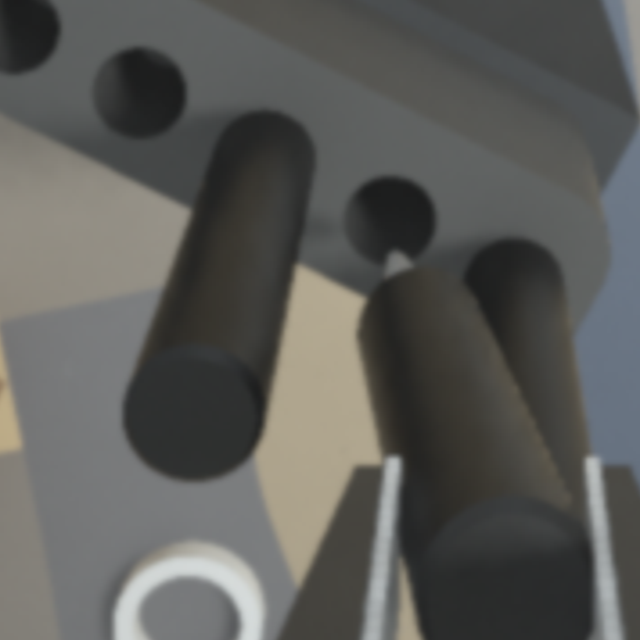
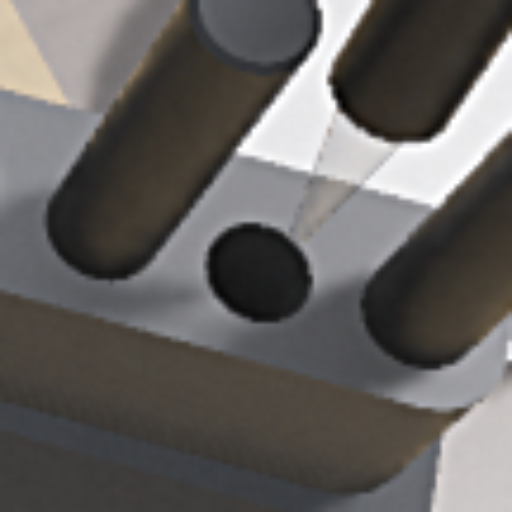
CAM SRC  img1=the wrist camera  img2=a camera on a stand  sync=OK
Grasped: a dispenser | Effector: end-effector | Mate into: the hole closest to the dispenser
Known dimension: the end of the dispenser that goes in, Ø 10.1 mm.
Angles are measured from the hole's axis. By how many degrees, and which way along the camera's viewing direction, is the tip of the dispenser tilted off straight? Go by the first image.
11° away from the camera
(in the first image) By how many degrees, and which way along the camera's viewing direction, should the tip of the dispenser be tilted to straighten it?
11° toward the camera
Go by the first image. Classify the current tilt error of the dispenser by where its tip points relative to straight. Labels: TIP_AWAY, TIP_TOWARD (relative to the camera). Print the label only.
TIP_AWAY
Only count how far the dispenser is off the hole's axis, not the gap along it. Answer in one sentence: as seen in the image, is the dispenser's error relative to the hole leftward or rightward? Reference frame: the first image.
Its error is rightward.
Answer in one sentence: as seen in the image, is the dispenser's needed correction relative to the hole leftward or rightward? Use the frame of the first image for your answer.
Its needed correction is leftward.
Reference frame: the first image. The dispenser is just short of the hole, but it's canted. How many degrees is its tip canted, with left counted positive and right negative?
+6°
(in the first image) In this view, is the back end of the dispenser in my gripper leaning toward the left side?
No
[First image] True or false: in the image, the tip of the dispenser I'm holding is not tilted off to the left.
False
